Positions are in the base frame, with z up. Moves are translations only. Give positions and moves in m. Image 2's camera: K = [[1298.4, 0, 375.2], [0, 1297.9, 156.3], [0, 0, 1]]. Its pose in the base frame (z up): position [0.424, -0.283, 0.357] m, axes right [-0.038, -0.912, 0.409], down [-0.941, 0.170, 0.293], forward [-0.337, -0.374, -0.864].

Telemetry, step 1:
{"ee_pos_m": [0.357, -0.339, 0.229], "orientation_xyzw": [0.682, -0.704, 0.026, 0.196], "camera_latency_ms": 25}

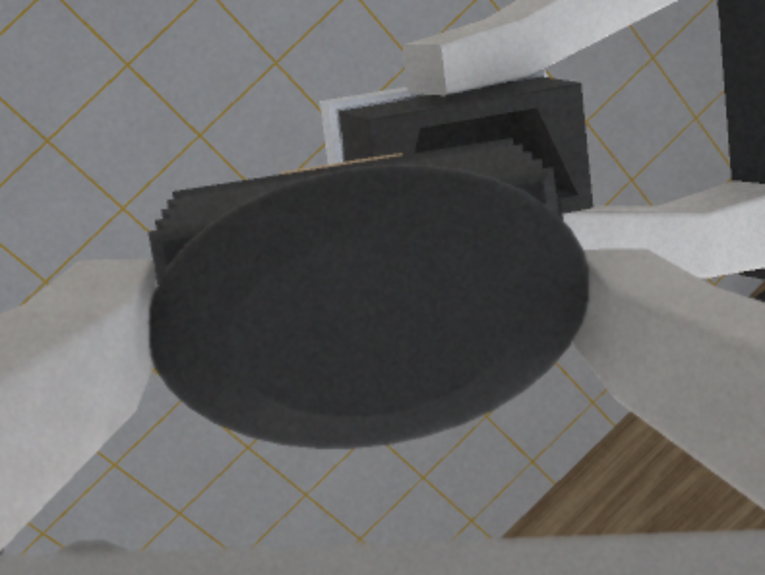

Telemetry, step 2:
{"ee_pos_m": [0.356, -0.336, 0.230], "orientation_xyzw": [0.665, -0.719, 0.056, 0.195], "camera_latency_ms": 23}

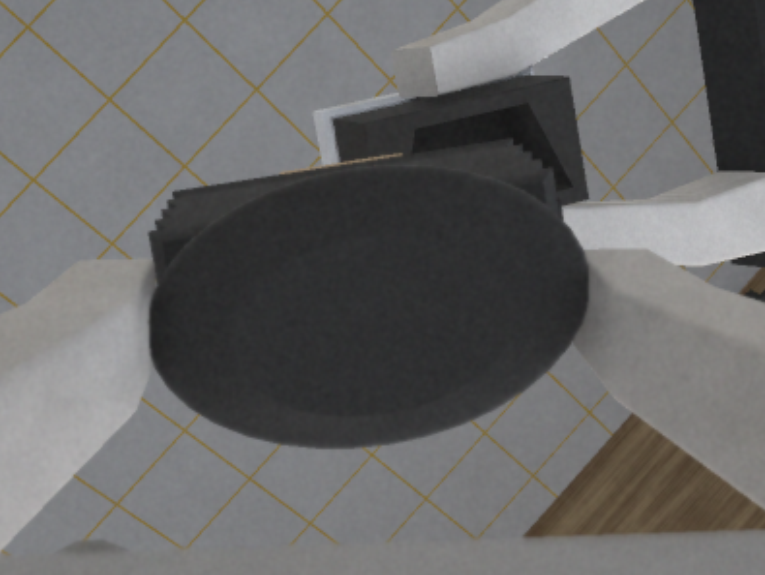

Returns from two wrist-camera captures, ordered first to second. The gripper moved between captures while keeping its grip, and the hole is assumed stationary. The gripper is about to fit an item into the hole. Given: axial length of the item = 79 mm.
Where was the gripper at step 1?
[0.357, -0.339, 0.229]
